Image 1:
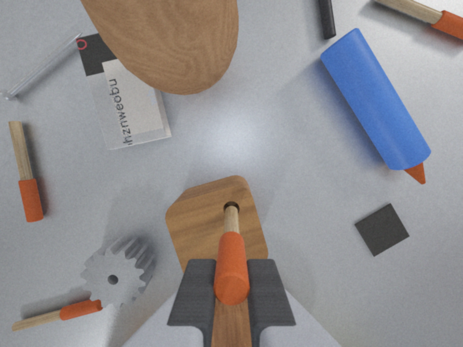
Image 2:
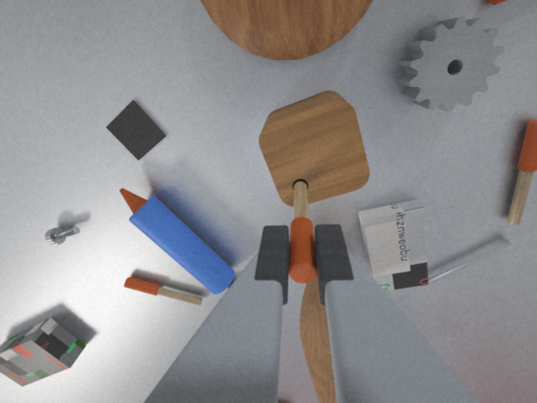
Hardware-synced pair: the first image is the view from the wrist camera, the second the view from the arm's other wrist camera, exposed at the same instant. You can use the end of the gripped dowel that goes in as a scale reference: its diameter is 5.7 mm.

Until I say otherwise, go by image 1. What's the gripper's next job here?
It's lined up and straight, so guide it straight in.
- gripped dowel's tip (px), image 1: (231, 211)
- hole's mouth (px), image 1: (231, 209)
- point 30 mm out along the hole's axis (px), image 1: (230, 234)
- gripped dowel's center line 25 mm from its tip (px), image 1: (231, 232)
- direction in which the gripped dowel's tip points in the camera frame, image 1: [0.00, -0.14, 0.99]
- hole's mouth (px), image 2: (300, 186)
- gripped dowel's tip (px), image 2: (300, 186)
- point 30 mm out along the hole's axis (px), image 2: (301, 219)
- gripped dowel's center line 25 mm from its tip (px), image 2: (301, 214)
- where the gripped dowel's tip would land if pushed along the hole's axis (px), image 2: (300, 185)
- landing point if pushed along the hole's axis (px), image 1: (231, 210)
